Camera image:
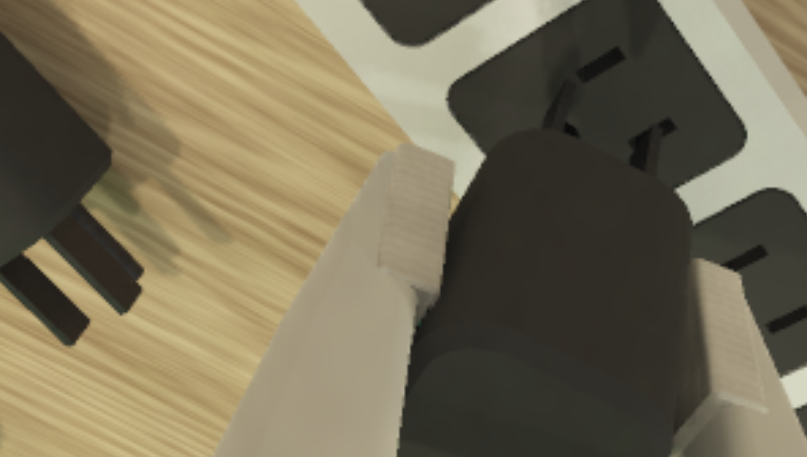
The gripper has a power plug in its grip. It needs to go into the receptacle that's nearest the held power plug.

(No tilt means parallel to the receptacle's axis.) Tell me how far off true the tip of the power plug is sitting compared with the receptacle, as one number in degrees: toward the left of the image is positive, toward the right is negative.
-4.2°
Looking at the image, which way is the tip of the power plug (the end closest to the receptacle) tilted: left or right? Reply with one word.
right
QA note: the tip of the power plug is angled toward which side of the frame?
Right
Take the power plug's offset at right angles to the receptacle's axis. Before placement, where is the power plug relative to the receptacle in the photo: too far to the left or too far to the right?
It's too far to the left.
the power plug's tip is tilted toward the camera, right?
yes
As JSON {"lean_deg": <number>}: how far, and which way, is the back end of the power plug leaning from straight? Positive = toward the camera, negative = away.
{"lean_deg": -5.5}
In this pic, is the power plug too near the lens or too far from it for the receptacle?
Too far
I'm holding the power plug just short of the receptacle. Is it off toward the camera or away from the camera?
It's off away from the camera.
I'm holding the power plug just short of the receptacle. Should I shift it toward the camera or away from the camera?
I should shift it toward the camera.
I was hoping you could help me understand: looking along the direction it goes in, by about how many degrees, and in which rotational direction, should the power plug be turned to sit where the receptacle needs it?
27.6° clockwise
